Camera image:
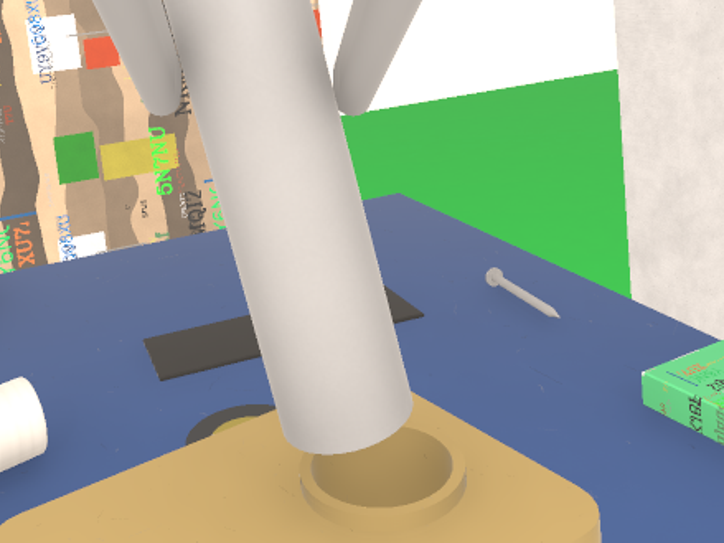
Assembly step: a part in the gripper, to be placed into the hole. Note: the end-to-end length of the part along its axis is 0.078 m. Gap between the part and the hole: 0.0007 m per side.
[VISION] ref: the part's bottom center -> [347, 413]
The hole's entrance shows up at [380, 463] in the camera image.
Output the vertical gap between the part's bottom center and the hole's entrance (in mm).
9.8 mm
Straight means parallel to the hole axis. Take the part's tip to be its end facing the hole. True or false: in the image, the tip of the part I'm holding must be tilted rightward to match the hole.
False
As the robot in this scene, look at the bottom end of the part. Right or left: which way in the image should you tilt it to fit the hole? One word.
left
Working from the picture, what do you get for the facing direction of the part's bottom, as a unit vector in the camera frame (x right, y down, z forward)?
[0.26, 0.96, 0.12]
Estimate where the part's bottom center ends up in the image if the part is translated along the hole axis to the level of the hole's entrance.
[352, 465]
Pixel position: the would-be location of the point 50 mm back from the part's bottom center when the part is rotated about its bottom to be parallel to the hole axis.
[317, 132]
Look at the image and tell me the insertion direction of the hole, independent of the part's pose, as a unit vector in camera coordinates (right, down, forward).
[0.11, 0.99, 0.12]
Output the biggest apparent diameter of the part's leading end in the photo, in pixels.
133 px
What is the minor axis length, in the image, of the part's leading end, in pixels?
71 px
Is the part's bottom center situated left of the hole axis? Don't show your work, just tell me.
Yes
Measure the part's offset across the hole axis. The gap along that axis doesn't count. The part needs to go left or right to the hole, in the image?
Right
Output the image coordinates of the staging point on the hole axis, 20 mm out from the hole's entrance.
[370, 355]
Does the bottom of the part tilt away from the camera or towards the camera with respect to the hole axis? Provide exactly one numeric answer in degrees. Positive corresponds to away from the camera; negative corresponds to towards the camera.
+1
